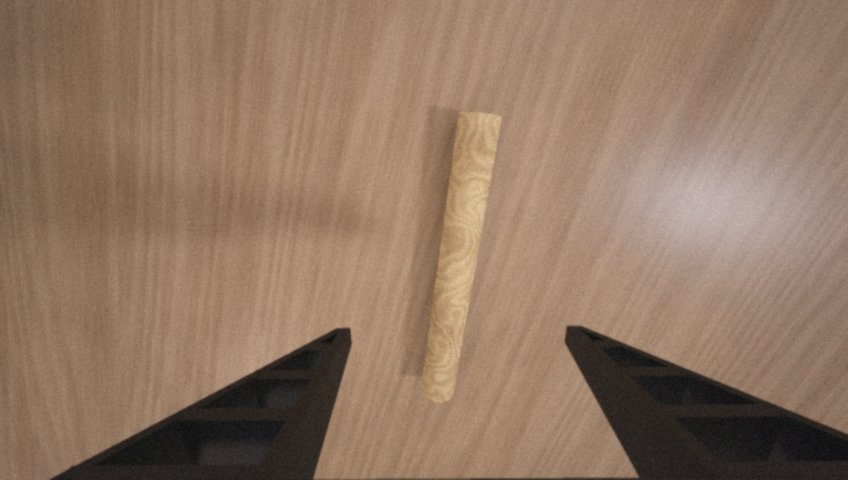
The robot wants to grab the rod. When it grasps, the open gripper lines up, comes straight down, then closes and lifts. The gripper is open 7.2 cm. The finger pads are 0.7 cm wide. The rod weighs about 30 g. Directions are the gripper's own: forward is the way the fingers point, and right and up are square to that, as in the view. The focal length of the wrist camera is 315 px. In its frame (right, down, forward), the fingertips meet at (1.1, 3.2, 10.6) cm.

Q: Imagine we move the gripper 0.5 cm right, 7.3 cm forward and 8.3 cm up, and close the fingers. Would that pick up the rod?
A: No

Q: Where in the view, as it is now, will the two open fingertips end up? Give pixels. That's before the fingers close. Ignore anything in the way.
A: (380, 95) and (531, 92)

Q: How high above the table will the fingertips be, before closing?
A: 0.3 cm
